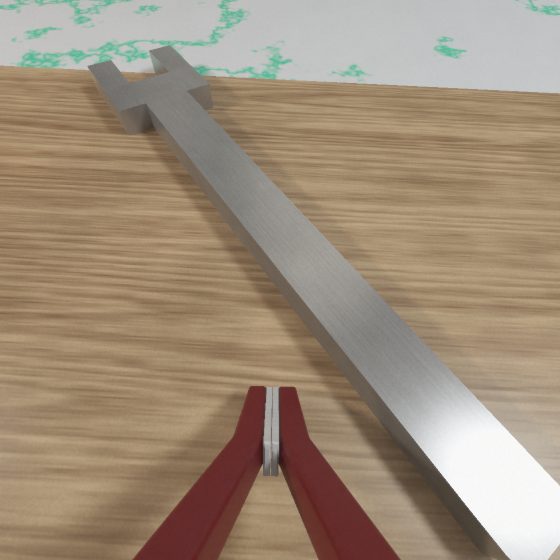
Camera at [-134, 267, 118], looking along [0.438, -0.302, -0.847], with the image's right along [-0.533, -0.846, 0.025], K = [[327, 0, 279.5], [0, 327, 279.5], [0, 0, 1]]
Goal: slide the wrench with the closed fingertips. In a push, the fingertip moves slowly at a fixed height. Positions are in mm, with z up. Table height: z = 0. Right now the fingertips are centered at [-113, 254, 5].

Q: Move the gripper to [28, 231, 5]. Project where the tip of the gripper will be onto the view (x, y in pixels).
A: [173, 145]

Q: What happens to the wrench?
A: It slides along with almost no turn.

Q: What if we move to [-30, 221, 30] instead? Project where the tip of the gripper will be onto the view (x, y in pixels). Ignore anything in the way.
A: [236, 161]

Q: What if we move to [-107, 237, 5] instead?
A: [303, 357]

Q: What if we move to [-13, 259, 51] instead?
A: [110, 119]
